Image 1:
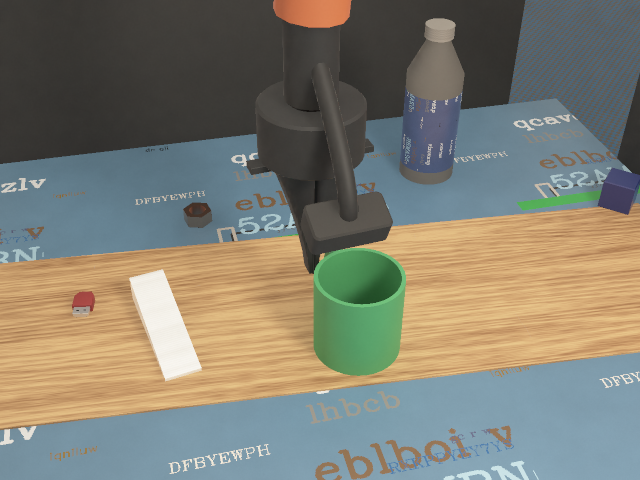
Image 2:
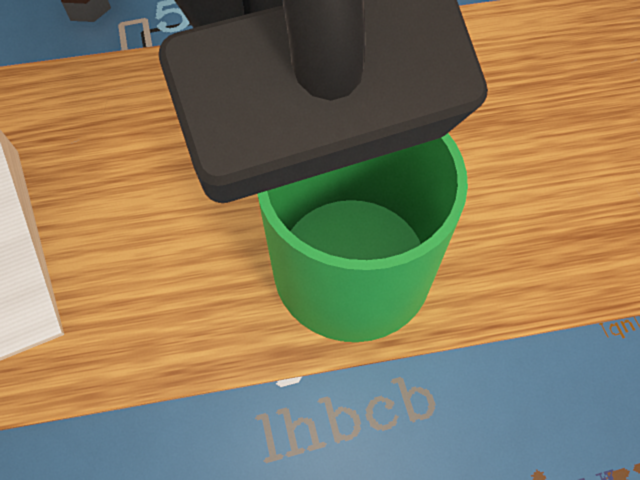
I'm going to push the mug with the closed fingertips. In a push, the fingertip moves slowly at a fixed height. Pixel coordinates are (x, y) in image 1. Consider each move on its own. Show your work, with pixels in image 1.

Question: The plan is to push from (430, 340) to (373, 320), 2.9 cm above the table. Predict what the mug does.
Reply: Center of mass: (355, 311)
The line of the push goes through the center of mass.
That leaves almost no lever to turn it.
Answer: It slides along with almost no turn.

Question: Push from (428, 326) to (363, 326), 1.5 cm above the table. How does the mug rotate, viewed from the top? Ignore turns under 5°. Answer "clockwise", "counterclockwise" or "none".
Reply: Center of mass: (355, 311)
The line of the push goes through the center of mass.
That leaves almost no lever to turn it.
Answer: none
